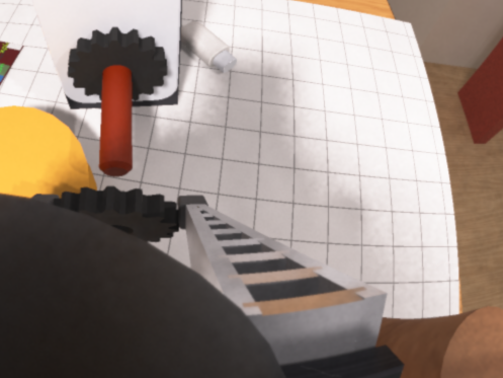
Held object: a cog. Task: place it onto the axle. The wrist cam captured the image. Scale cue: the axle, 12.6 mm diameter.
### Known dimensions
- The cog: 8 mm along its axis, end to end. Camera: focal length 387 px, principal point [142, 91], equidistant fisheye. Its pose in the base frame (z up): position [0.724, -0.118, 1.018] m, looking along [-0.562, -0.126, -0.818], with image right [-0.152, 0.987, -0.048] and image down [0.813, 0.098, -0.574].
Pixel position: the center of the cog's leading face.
[115, 209]

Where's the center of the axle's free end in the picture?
[115, 172]

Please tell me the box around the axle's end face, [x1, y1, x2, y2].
[103, 167, 127, 176]

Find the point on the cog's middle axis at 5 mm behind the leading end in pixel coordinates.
[114, 223]

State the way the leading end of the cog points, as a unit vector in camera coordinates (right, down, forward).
[0.02, -0.80, 0.59]

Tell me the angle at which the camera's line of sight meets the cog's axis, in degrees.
71

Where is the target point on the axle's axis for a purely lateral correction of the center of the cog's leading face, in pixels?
[115, 212]

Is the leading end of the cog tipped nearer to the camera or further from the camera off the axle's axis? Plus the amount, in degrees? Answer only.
1° further

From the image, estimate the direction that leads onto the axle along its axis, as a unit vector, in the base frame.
[-0.98, -0.17, 0.00]

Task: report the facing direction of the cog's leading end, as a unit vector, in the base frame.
[-0.99, -0.14, -0.03]

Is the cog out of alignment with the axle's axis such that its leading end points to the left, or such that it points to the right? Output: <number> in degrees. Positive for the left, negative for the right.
-2

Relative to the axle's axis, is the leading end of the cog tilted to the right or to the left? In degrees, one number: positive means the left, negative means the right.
-2

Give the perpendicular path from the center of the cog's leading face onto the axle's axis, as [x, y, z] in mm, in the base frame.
[0.1, -0.4, -3.1]

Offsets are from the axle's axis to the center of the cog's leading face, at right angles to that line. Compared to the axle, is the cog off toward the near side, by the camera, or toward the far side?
Toward the near side, 3 mm.

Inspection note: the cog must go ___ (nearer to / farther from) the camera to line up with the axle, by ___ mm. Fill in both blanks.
Farther from, 3 mm

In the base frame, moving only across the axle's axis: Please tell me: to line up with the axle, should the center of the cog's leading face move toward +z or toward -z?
-z

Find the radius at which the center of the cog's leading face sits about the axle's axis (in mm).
3
